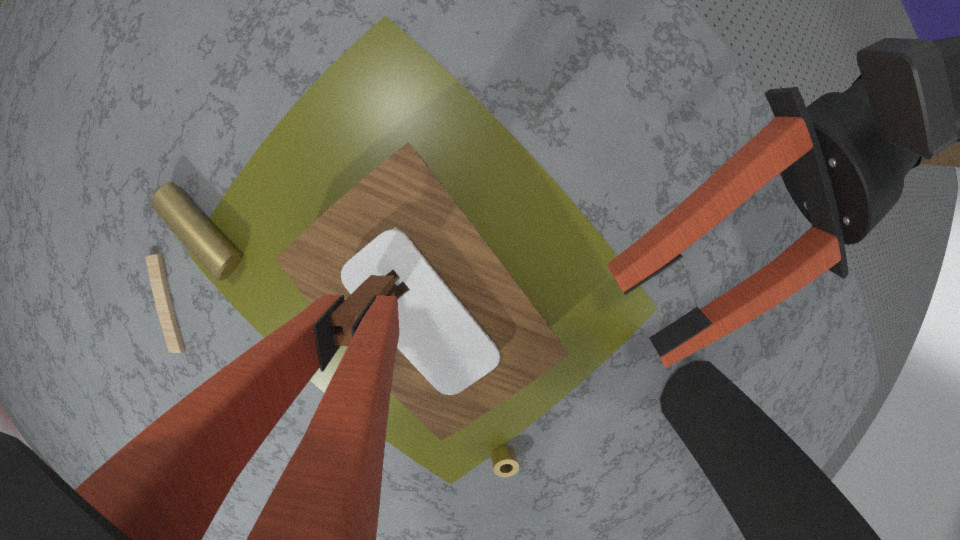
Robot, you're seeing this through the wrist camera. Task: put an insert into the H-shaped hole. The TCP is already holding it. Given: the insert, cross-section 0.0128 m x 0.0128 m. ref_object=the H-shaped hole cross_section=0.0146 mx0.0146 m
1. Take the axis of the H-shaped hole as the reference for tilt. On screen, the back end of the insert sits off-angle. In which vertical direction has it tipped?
Down
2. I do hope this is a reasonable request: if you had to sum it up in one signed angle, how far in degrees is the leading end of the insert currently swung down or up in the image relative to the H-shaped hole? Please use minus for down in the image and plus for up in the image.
+1.7°
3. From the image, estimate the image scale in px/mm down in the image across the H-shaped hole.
1.8
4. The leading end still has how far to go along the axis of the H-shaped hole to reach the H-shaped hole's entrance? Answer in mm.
4.8 mm
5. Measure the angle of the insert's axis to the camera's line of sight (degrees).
22.2
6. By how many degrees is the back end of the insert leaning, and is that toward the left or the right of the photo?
3.6°, toward the left.
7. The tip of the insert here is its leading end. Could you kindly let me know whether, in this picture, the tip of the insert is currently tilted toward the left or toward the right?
The tip is tilted toward the right.
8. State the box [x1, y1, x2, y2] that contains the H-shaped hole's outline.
[373, 270, 409, 303]
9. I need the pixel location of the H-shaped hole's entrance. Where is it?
[391, 287]
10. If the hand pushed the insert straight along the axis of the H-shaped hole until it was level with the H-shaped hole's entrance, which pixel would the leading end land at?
[384, 284]
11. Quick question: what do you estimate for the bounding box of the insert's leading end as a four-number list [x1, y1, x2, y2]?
[370, 275, 394, 298]
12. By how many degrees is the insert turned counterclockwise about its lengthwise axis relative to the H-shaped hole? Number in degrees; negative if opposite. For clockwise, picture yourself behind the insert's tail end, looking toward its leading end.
-38.2
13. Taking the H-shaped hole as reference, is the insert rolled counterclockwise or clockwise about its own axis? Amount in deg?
38.2 degrees clockwise
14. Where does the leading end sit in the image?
[382, 287]
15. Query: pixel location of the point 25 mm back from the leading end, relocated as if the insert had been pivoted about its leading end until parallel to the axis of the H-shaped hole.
[373, 301]
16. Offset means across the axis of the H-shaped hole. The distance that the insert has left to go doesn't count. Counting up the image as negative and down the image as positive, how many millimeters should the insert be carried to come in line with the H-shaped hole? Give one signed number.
+1.7 mm
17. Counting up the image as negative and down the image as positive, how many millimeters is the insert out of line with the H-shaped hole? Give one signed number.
-1.7 mm
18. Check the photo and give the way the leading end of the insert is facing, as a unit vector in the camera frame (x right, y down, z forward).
[-0.02, -0.25, 0.97]
